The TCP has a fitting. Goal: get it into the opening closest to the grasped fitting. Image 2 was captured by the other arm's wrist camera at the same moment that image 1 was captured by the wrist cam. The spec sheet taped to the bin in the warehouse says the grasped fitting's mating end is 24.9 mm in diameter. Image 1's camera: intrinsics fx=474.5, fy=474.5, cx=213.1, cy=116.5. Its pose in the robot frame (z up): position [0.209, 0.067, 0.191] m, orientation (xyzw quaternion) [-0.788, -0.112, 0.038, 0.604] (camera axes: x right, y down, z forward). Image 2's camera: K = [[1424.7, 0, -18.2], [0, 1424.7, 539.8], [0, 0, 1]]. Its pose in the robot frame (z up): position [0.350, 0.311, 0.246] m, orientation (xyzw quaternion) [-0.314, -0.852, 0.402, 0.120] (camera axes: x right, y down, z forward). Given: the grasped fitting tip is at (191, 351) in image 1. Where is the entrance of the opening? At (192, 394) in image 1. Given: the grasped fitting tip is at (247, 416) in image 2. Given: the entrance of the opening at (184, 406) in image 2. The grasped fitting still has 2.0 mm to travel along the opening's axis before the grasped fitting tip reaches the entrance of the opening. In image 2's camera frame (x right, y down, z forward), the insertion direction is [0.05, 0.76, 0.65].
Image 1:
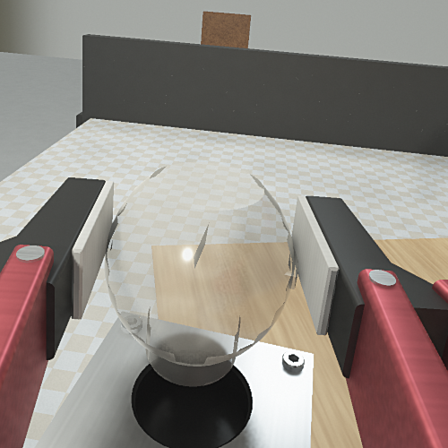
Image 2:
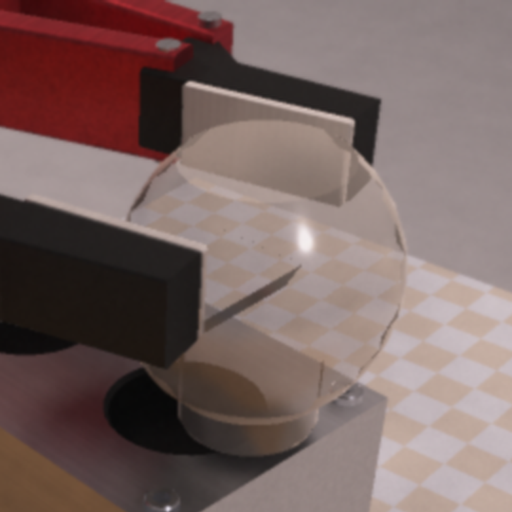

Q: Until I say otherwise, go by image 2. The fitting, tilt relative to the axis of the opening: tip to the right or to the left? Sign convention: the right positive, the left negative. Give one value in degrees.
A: 1

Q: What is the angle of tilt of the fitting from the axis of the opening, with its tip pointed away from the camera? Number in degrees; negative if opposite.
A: 1

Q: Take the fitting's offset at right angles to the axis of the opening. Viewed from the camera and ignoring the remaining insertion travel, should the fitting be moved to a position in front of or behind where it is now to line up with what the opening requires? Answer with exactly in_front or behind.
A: behind

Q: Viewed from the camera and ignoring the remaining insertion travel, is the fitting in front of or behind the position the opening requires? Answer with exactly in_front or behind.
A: in_front

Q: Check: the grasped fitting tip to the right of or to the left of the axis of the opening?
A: right

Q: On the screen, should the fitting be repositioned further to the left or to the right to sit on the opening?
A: It should be repositioned further to the left.

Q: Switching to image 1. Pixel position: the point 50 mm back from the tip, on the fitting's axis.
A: (207, 183)

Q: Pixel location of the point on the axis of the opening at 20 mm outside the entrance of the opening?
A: (197, 327)

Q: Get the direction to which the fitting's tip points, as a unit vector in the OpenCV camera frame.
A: [-0.09, 0.96, 0.27]

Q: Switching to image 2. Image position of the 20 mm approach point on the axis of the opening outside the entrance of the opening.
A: (189, 313)

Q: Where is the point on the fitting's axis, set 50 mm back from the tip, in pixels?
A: (266, 159)

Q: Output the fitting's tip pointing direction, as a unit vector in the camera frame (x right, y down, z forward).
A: [0.06, 0.75, 0.66]

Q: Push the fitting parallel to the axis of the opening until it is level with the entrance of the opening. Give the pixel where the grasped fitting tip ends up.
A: (246, 425)

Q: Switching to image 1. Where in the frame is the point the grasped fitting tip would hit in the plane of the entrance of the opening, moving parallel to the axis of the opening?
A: (190, 357)
